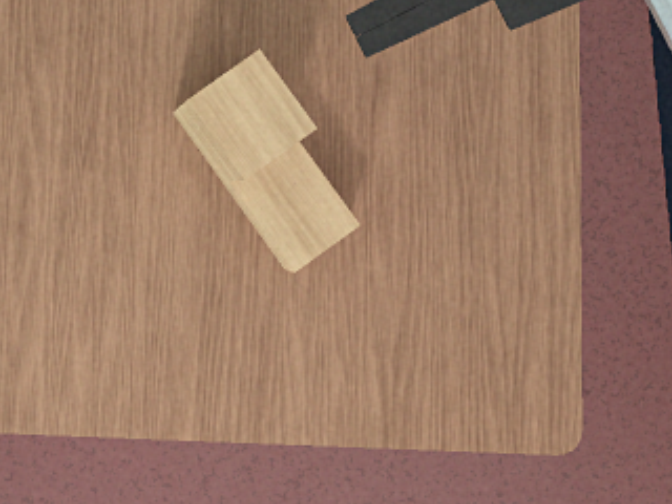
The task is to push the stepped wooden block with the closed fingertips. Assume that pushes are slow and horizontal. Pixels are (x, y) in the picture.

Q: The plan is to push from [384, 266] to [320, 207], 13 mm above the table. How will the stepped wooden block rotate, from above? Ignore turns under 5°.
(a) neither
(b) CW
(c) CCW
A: a
